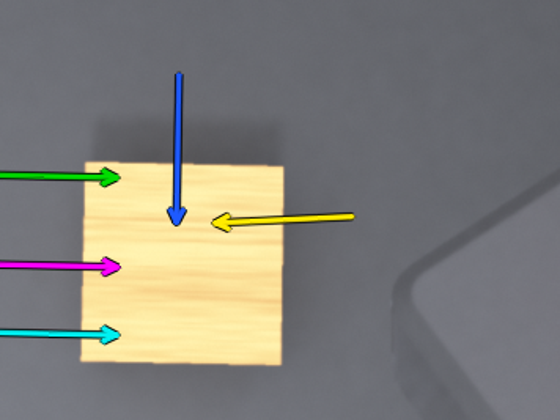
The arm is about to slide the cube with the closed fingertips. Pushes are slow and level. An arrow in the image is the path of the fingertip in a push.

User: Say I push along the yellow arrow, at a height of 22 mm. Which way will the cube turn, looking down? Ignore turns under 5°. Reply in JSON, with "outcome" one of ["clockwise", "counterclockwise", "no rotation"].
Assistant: {"outcome": "counterclockwise"}
